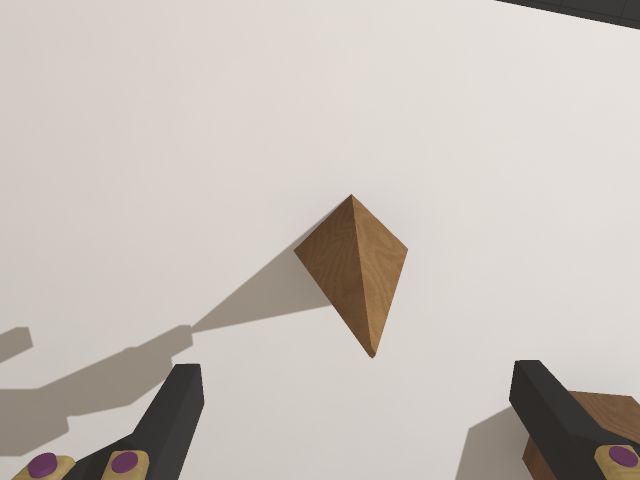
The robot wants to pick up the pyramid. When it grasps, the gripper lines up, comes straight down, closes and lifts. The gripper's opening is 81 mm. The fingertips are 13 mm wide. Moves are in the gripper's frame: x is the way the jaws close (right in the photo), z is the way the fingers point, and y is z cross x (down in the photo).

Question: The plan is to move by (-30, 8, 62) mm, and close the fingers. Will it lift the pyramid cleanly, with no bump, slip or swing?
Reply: No

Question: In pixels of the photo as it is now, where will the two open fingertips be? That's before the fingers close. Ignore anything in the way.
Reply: (164, 304) and (369, 302)
